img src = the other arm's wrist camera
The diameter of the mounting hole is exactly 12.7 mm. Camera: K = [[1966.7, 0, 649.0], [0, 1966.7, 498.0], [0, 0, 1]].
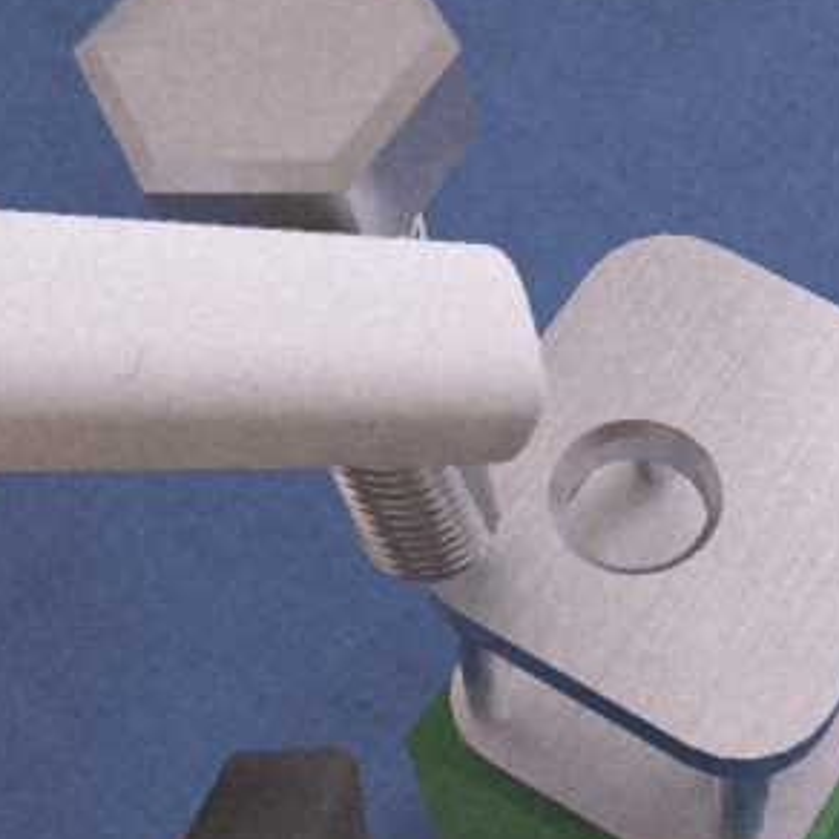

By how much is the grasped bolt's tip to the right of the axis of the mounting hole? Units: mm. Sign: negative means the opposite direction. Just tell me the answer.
-17.5
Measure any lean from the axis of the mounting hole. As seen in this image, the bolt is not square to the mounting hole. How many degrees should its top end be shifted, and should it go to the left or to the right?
3 degrees, to the right
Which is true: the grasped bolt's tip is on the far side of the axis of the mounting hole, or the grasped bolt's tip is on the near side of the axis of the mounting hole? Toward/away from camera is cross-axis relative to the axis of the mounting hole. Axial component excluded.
near side
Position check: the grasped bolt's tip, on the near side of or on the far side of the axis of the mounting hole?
near side
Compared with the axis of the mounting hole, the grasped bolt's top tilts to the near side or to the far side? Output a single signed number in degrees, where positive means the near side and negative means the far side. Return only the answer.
1
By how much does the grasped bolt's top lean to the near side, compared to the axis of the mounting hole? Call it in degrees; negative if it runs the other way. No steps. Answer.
1
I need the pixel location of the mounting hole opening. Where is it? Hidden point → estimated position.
(635, 495)
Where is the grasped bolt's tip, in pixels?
(429, 521)
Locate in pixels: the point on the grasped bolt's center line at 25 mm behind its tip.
(378, 373)
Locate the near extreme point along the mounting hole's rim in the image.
(644, 561)
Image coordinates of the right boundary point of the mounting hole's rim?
(708, 487)
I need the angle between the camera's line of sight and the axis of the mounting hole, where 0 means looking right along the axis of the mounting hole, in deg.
27
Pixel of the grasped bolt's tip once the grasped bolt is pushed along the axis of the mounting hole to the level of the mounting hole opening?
(436, 551)
